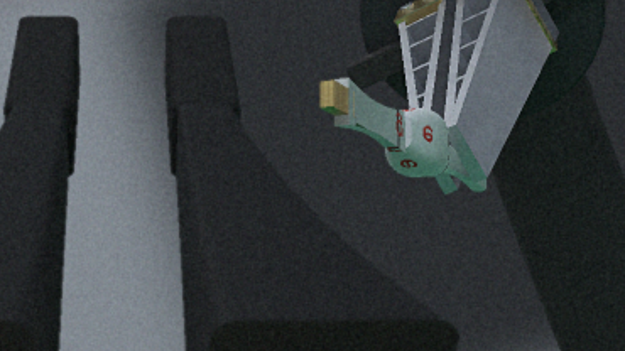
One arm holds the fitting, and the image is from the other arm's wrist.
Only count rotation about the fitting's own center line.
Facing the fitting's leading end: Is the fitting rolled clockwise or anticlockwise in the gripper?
clockwise
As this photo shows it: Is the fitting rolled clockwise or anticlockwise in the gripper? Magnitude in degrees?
clockwise, 19°
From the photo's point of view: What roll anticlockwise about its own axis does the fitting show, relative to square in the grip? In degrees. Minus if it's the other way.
-19
